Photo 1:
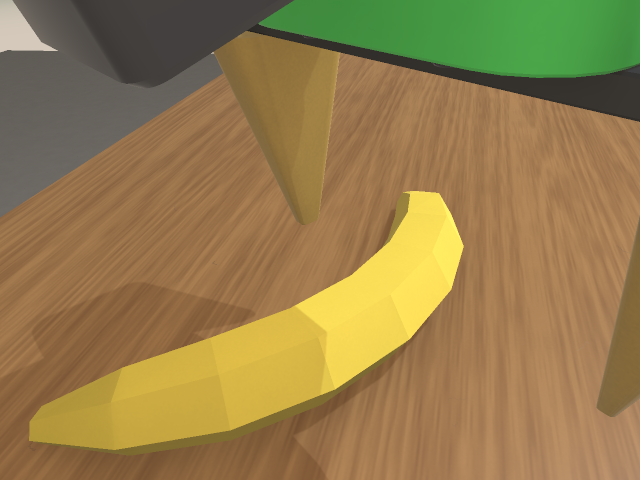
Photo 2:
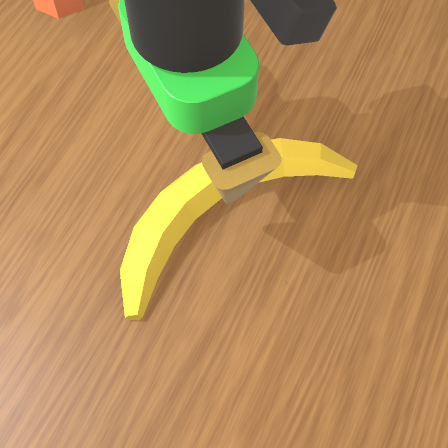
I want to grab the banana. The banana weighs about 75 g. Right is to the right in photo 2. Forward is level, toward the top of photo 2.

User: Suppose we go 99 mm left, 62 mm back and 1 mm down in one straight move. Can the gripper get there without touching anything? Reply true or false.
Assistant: true
